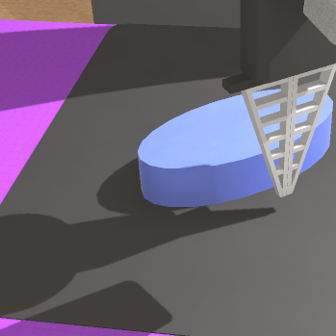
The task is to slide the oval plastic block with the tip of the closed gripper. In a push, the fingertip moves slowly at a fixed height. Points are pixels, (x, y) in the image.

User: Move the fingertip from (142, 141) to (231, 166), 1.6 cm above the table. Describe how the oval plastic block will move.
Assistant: It slides, and turns counterclockwise by about 25° (seen from above).
